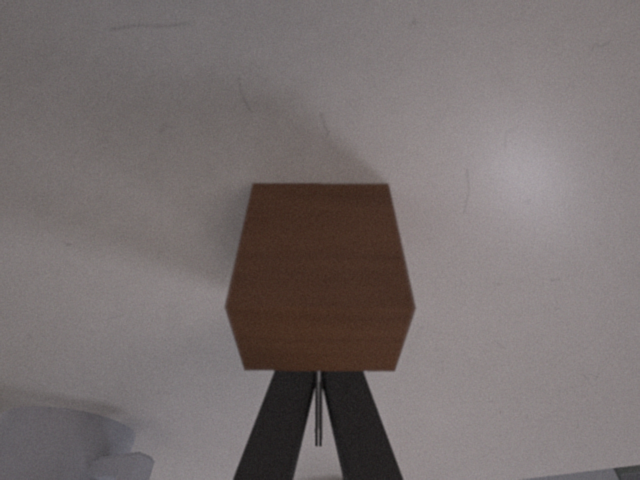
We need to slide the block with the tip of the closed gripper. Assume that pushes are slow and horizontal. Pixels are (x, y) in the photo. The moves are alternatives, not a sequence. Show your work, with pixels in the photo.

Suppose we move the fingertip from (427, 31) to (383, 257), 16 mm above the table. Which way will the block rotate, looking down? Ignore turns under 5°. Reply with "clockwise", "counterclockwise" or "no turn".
Center of mass: (320, 272)
Looking along the push, its line passes 14 mm left of the center of mass.
Pushing on the left turns it clockwise.
Answer: clockwise

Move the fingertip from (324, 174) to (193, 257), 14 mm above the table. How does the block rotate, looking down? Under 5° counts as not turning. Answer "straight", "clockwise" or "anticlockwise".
Center of mass: (320, 272)
Looking along the push, its line passes 19 mm right of the center of mass.
Pushing on the right turns it counterclockwise.
Answer: anticlockwise
